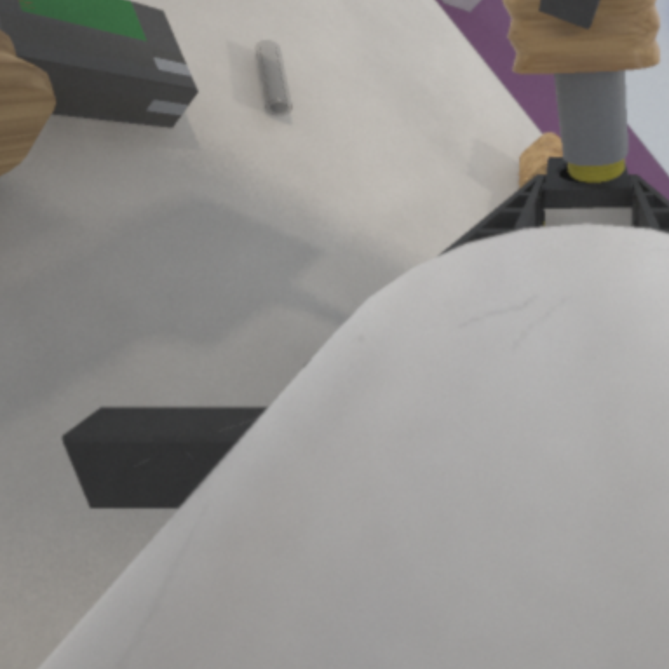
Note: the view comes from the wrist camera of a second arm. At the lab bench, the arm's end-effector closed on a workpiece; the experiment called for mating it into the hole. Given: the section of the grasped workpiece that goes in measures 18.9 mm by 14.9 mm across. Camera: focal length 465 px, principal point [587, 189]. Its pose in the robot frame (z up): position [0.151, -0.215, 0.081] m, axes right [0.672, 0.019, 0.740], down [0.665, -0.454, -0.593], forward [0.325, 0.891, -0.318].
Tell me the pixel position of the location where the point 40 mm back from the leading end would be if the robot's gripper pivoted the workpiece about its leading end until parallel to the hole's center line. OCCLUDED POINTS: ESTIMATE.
[598, 46]
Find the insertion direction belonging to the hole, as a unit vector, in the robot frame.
[0.74, -0.04, -0.68]
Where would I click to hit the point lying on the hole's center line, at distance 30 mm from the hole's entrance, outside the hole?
[587, 86]
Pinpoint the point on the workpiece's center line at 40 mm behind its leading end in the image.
[588, 47]
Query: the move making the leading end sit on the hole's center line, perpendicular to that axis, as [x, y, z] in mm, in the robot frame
[-2.1, 7.7, -2.7]
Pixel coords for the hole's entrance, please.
[587, 170]
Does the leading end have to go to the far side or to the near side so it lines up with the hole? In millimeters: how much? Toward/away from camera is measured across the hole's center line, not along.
far side, 7.7 mm
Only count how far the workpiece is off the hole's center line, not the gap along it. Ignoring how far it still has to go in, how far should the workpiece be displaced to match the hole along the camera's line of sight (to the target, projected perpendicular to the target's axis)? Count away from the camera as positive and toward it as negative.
+7.7 mm
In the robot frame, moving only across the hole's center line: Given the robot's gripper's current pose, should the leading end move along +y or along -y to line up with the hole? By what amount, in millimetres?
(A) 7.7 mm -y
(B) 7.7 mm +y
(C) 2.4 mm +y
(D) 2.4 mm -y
B
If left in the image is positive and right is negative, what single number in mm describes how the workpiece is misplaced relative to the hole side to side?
-3.3 mm
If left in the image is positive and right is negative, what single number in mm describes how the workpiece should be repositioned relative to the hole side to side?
+3.3 mm
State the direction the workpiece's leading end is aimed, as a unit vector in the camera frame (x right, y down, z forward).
[0.07, 0.88, 0.46]
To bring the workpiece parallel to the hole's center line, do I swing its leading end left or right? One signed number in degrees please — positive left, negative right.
4
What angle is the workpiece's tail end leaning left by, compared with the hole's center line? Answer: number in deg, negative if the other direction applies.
4
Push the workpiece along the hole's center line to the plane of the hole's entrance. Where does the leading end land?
[596, 179]
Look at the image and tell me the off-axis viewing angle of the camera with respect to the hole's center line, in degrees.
68 deg
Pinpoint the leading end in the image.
[596, 170]
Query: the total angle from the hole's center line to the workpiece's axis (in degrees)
5 deg
